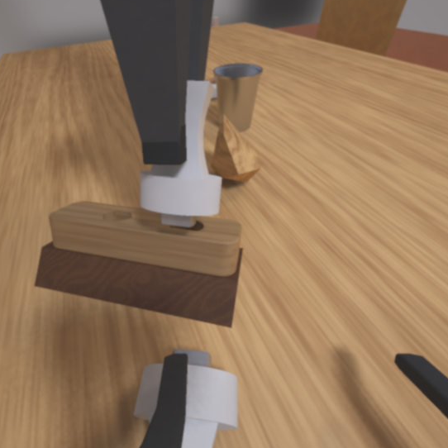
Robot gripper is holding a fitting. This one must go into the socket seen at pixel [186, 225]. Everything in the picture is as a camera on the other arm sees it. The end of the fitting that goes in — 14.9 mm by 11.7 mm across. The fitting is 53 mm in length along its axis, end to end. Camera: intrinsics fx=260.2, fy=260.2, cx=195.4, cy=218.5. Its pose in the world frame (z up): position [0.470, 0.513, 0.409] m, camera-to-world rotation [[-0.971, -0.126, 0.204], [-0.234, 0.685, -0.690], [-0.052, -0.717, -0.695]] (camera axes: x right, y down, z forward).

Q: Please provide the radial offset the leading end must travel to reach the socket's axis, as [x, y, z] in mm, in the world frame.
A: [0.6, -15.0, -6.5]
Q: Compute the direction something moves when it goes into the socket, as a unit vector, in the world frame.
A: [0.00, 0.40, -0.92]
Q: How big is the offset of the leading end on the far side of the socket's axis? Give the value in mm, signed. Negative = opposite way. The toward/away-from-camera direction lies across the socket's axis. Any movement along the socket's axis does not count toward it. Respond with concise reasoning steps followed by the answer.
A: Leading end at (178, 222), socket at (186, 225)
Gap along the axis ≈ 7.7 mm
Pushed straight in, it lands at (178, 238)
Its miss has a component of 14.0 px to the near side
Scale that way ≈ 0.88 px/mm
Offset = 14.0 / 0.88 = 15.9 mm
Answer: -15.9
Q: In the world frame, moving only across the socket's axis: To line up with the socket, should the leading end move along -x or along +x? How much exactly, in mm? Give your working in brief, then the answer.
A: Move right ≈ 3.8 mm, along [-0.96, -0.25, -0.11]
Move to the far side ≈ 15.9 mm, along [0.27, -0.88, -0.38]
x: 3.8 × -0.96 + 15.9 × 0.27 = 0.6 mm
Answer: +x, 0.6 mm
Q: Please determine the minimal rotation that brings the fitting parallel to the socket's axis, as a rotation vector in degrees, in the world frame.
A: [-3, 0, 0]
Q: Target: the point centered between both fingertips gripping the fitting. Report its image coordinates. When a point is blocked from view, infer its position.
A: (174, 158)
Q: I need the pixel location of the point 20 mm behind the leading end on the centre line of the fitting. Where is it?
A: (180, 175)
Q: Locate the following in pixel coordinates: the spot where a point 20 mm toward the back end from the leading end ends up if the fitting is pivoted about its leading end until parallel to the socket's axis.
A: (179, 176)
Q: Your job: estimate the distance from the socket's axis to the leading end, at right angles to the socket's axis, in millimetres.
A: 16.3 mm
